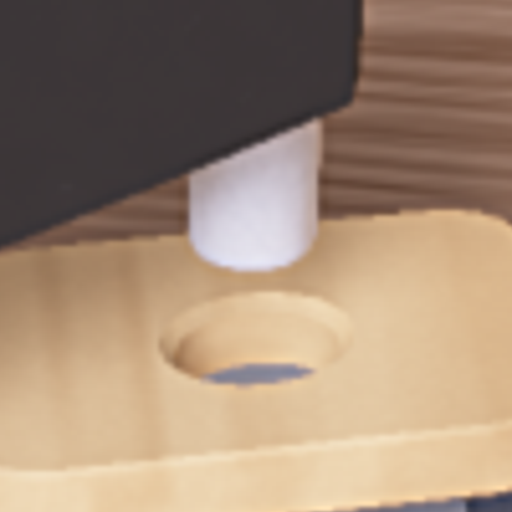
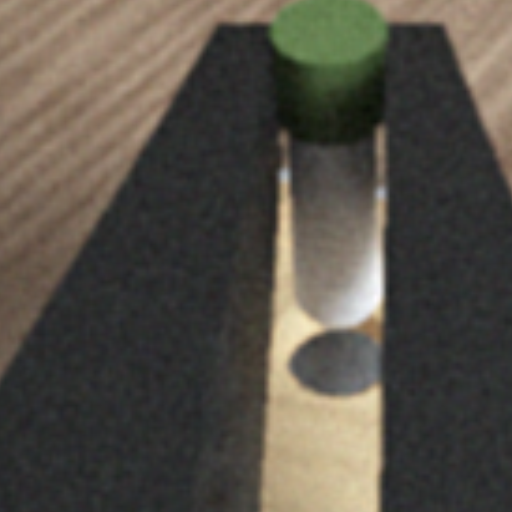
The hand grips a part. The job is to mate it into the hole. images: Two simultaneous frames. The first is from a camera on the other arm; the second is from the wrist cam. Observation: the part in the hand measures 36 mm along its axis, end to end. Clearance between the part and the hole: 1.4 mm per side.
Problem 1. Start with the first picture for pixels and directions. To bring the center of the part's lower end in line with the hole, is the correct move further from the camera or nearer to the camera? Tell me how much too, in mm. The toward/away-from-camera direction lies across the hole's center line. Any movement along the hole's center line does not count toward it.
0.0 mm
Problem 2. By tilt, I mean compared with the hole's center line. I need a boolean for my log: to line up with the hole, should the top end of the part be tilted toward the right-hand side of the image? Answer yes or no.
no
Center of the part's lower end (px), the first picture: (252, 244)
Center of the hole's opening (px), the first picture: (257, 338)
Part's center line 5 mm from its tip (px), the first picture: (253, 181)
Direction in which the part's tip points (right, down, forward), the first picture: [-0.09, 0.93, 0.35]
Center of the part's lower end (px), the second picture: (336, 297)
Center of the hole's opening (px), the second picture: (337, 343)
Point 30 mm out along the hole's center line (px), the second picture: (333, 148)
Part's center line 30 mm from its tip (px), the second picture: (330, 74)
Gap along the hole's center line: 7.6 mm
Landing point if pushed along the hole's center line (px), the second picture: (337, 343)
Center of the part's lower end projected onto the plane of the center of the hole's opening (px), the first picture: (257, 338)
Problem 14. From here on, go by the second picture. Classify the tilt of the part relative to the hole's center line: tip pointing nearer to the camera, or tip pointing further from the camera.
Nearer
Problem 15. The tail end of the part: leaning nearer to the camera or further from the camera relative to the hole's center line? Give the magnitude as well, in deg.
Further, 5 degrees
